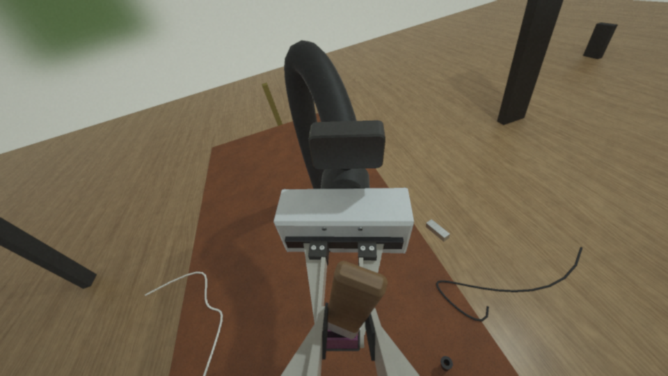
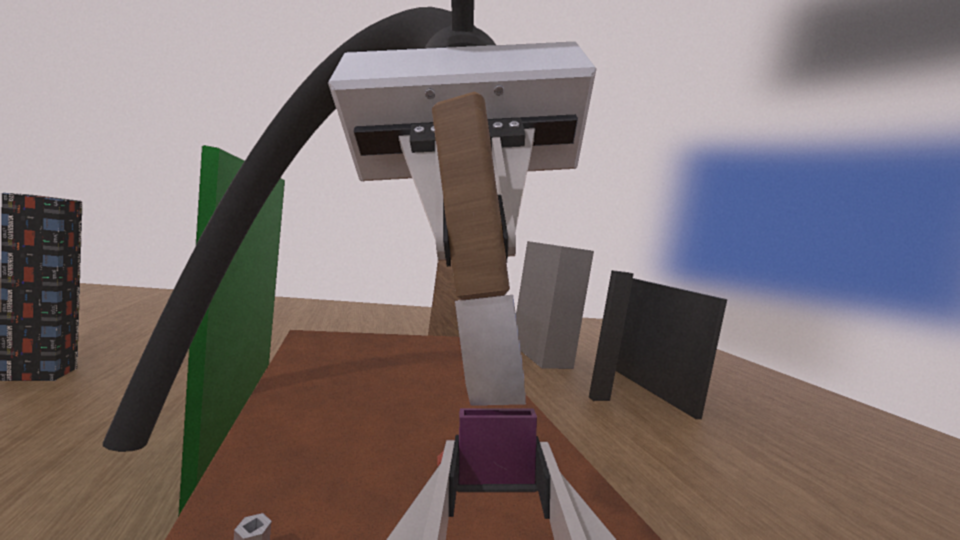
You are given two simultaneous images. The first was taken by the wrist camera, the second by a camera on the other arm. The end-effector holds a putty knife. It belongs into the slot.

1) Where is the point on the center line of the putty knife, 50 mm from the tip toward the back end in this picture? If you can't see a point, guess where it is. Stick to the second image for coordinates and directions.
(479, 268)

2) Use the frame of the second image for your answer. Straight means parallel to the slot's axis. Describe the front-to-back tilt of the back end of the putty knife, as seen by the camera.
Leaning away from the camera

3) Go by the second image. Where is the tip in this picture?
(497, 404)

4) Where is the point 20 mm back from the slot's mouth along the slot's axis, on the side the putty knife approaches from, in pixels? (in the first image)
(336, 325)

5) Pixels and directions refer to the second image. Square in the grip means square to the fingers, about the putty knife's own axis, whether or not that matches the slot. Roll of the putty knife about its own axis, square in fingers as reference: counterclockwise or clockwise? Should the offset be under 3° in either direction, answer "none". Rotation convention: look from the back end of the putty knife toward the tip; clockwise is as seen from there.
Clockwise

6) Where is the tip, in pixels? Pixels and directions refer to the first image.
(338, 333)

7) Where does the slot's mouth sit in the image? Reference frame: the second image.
(497, 412)

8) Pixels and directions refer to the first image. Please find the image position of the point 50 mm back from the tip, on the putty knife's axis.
(344, 316)

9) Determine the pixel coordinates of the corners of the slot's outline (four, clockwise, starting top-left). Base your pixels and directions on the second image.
(463, 410), (530, 410), (532, 415), (463, 415)

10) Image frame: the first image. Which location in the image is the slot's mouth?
(338, 334)

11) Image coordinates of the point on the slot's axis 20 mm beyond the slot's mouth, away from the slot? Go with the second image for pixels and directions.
(498, 358)

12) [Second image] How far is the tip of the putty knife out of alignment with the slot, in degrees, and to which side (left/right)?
9 degrees, right

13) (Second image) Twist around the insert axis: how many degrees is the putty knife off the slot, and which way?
19°, clockwise

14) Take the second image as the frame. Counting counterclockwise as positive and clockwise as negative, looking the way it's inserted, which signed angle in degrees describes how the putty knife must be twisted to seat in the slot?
19°

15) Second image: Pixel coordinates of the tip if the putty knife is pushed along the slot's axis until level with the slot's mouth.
(497, 412)

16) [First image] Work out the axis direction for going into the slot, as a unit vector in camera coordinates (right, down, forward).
[0.08, 0.70, 0.71]

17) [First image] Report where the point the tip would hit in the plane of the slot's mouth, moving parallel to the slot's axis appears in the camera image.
(338, 334)

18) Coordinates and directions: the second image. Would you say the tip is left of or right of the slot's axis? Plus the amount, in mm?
Left, 0.1 mm
